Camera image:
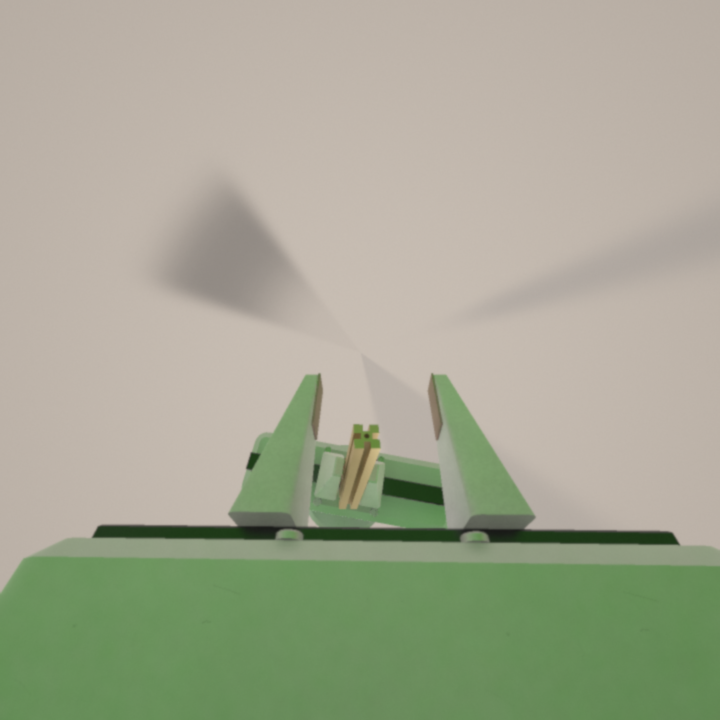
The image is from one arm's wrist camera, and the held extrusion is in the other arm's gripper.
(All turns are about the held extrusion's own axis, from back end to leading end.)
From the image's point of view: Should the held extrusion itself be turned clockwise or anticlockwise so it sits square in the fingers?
clockwise
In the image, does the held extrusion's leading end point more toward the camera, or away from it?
toward
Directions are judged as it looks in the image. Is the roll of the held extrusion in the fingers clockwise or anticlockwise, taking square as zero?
anticlockwise
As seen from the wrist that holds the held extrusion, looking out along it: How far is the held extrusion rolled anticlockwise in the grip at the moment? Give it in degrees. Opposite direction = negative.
-11
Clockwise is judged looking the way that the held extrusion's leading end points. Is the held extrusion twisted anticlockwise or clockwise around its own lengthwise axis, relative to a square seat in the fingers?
clockwise
